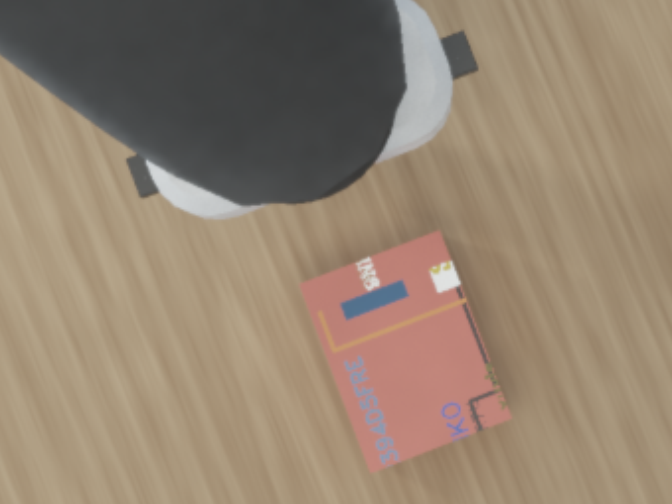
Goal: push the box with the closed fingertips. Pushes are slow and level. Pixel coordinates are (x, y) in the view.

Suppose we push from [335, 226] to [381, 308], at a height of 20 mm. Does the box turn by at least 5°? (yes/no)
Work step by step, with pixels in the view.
In the view, it goes mostly down.
The center of mass is at [406, 350].
The push's line passes through the center of mass.
Pushing down, through the center of mass, slides it with almost no turn.
Answer: no
